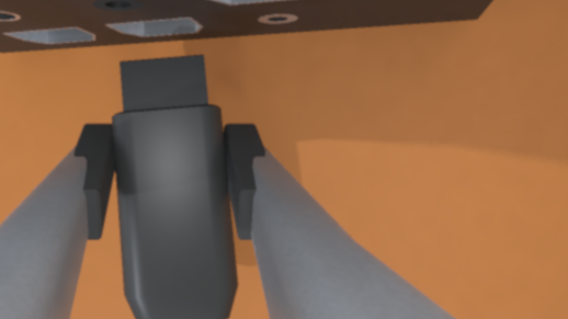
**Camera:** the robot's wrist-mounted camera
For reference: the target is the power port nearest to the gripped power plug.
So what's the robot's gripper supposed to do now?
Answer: Tilt the gripped power plug's rear end 5 degrees left and 4 degrees away from the camera, pivoting on its tip. Turn it 20 degrees counterclockwise, as seen from its rear end. Move the gripped power plug 1 mm left and 2 mm away from the camera. Then guide it straight in.
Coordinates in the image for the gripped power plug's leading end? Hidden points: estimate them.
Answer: [162, 64]
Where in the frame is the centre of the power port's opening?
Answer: [158, 28]
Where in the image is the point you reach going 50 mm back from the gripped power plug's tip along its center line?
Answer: [182, 306]
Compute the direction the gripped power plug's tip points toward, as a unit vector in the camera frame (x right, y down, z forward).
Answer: [-0.08, -0.99, 0.14]
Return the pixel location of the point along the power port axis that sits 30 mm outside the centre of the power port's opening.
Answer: [158, 166]
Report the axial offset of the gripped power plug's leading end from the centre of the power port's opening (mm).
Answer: 8 mm
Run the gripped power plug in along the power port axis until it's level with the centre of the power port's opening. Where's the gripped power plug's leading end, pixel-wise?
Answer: [162, 26]
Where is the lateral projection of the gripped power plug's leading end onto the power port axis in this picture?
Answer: [158, 65]
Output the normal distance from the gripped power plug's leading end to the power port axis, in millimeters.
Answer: 2 mm
